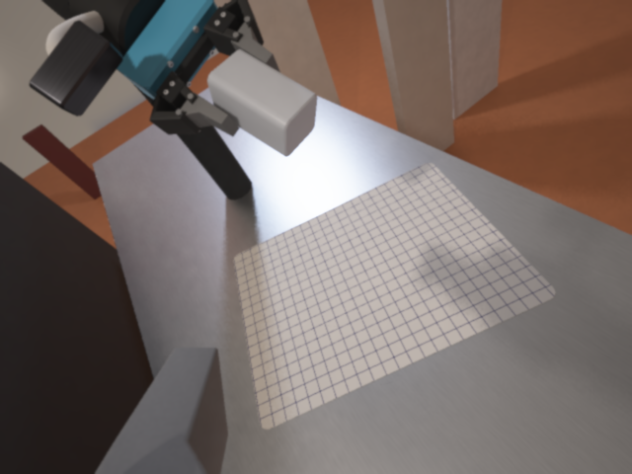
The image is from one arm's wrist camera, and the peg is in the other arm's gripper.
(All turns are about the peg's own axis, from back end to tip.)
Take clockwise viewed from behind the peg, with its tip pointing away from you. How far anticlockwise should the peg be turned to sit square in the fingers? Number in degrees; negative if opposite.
-19
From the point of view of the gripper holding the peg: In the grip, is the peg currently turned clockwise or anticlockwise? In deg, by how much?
Anticlockwise, 19 degrees
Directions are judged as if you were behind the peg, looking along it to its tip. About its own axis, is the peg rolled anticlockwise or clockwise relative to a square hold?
Anticlockwise
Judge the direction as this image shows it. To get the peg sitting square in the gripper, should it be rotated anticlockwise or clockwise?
Anticlockwise
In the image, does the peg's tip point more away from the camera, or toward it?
Toward
